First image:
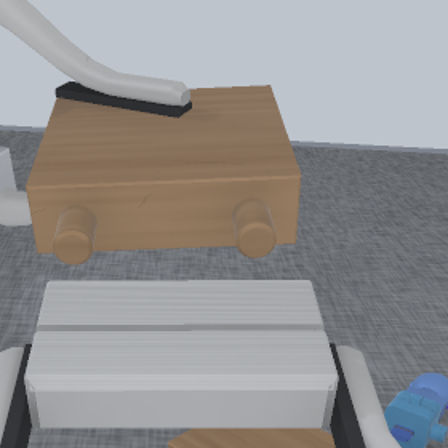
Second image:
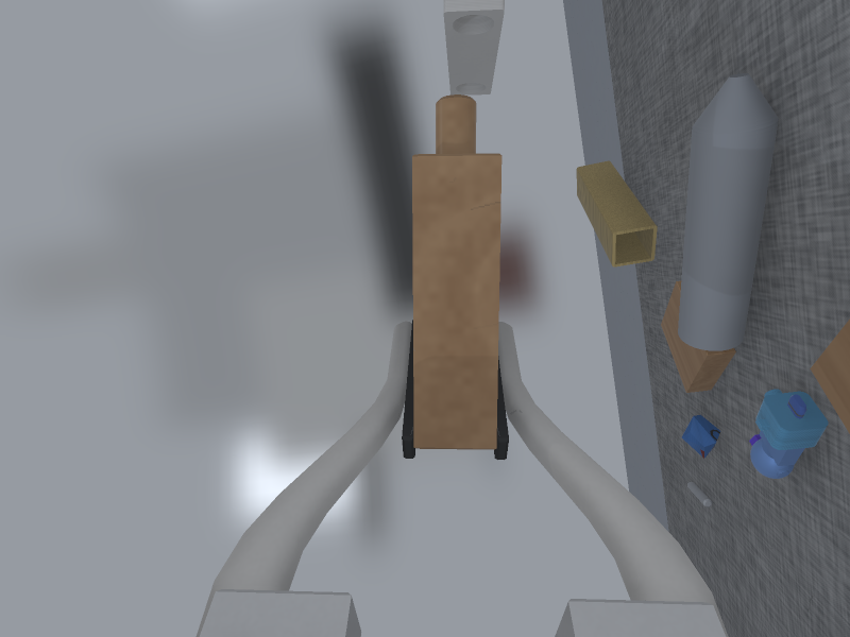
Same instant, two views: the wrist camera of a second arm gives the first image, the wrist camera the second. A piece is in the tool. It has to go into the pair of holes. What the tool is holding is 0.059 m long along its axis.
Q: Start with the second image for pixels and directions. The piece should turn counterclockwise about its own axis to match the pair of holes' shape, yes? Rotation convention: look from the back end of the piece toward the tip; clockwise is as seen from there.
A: yes
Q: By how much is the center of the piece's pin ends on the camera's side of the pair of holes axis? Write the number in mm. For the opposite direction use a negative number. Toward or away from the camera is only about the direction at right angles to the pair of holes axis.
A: 2.4
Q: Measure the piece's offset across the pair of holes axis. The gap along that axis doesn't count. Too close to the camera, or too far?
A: Too close.
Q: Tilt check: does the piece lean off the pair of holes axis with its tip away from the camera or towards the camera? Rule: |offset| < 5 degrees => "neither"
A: neither
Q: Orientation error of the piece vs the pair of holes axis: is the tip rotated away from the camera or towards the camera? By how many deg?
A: 0.0 degrees
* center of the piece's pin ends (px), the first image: [164, 246]
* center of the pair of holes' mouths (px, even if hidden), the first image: [178, 306]
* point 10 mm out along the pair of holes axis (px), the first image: [177, 272]
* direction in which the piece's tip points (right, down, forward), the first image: [-0.01, 0.61, -0.79]
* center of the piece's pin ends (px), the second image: [454, 124]
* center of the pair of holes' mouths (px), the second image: [471, 61]
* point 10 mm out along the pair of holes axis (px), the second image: [471, 112]
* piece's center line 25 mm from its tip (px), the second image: [453, 248]
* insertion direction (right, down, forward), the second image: [0.00, -0.99, -0.14]
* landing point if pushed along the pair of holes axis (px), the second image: [454, 57]
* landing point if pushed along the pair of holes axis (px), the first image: [163, 288]
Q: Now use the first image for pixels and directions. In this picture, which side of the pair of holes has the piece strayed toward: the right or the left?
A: It has strayed toward the left.
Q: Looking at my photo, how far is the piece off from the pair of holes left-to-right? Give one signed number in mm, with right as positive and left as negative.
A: -2.4 mm
